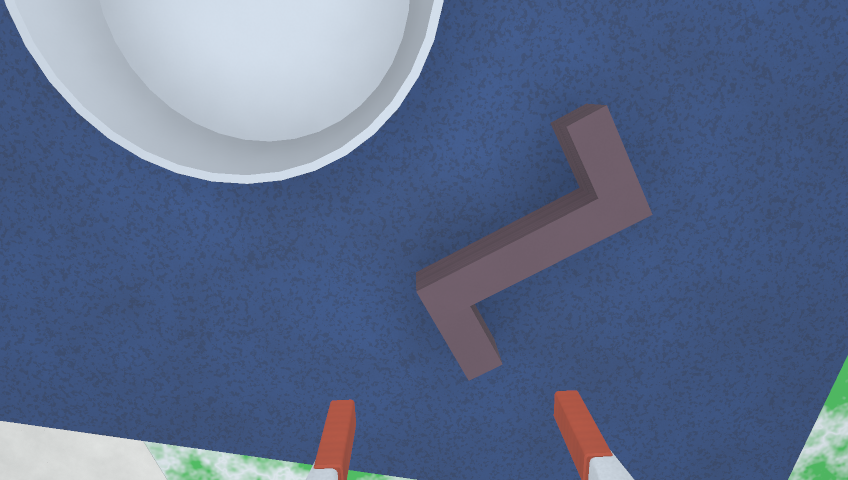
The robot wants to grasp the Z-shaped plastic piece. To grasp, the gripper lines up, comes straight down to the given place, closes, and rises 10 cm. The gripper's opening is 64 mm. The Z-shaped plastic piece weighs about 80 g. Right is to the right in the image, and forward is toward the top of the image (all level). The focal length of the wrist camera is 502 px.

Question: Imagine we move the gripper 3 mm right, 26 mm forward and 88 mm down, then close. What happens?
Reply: A finger hits the Z-shaped plastic piece on the way in.
